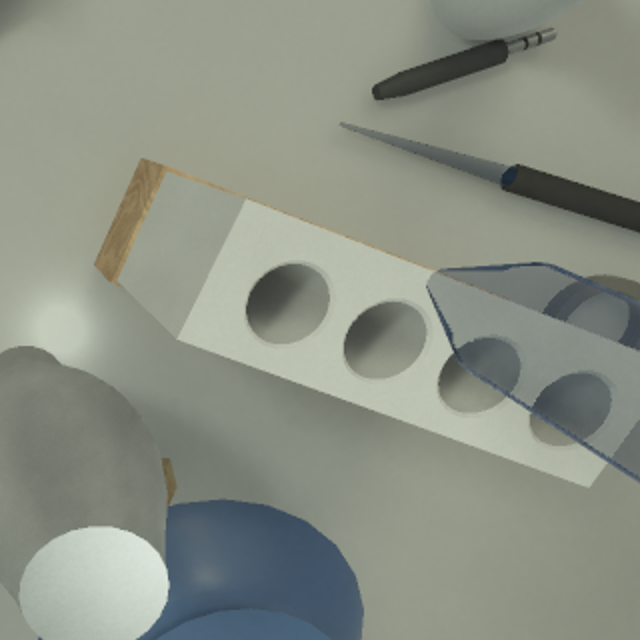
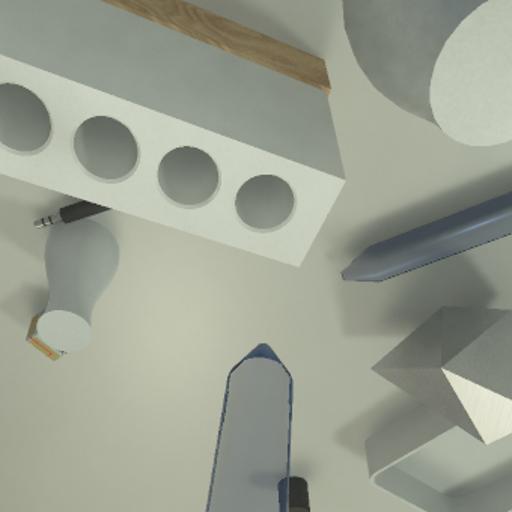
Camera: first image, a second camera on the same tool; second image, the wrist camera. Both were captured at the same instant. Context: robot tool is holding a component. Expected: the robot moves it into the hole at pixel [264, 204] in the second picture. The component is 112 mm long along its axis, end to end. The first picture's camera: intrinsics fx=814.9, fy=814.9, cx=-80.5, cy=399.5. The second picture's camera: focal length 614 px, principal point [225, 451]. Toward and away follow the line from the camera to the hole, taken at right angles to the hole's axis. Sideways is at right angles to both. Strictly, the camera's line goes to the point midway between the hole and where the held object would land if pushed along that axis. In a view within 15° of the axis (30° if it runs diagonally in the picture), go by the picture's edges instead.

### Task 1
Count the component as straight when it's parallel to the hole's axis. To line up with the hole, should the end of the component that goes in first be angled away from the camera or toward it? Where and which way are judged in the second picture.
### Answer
toward
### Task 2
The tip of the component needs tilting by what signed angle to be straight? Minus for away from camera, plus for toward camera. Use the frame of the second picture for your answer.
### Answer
+8.4°
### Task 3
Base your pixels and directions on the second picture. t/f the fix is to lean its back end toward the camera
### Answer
false
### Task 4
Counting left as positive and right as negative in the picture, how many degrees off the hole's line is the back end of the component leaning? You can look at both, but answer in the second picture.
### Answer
5.1°
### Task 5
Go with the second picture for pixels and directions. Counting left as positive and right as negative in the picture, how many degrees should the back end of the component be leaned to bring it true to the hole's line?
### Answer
-5.1°
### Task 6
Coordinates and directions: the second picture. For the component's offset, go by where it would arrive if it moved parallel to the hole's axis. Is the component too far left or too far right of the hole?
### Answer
left
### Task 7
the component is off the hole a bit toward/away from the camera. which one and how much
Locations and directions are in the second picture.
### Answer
away, 14.9 mm
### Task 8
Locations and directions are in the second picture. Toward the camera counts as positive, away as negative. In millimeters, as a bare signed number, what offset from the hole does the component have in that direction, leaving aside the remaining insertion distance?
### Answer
-14.9
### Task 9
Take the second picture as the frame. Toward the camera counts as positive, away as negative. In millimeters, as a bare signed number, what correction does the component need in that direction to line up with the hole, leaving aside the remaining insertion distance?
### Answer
14.9
